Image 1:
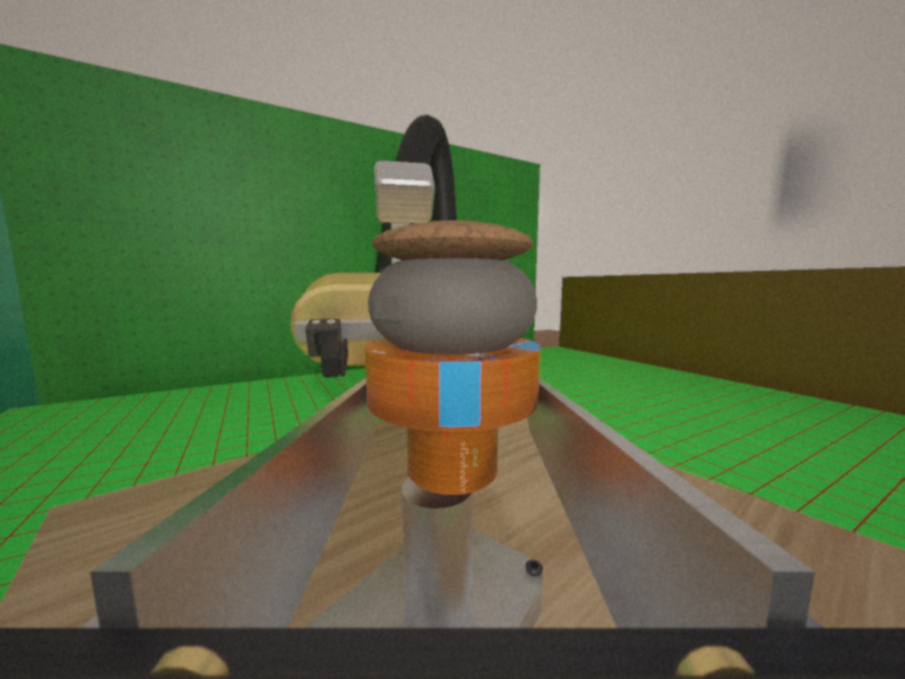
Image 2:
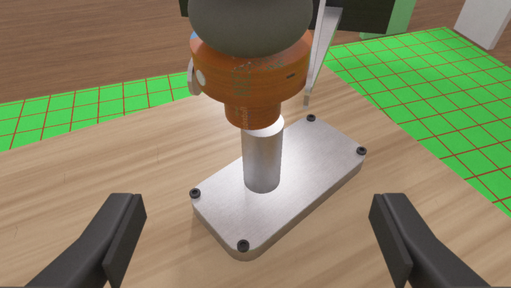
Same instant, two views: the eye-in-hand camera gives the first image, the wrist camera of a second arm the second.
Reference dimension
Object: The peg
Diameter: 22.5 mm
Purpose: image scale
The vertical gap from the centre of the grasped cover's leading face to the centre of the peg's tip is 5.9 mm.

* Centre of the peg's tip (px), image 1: (437, 486)
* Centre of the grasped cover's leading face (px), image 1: (452, 469)
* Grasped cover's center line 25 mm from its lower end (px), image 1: (452, 392)
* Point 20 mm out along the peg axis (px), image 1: (437, 426)
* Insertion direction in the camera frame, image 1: [0.00, 0.99, 0.15]
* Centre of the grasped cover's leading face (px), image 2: (252, 111)
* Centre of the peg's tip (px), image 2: (262, 121)
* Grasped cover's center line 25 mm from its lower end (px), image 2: (251, 68)
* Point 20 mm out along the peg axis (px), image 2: (262, 89)
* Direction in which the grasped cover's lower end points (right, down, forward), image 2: [0.01, 0.70, 0.72]
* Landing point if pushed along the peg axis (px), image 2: (253, 120)
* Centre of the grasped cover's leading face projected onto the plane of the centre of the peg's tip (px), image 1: (452, 486)
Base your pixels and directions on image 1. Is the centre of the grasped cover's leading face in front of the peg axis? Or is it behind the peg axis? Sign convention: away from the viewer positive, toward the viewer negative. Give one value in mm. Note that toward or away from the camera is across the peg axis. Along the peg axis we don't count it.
0
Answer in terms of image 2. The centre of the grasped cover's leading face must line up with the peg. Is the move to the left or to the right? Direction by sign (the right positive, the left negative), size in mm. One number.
+5
